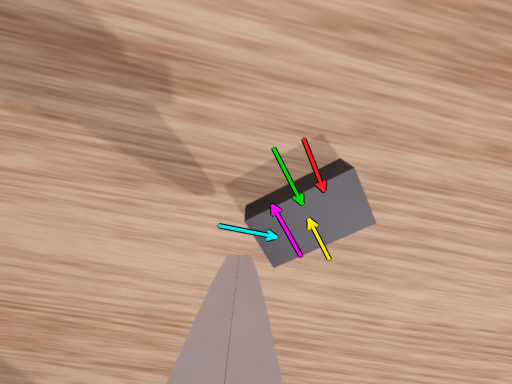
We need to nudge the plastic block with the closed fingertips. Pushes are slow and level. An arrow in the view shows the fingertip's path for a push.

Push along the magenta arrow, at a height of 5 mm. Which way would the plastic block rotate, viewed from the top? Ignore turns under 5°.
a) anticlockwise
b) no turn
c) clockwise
c
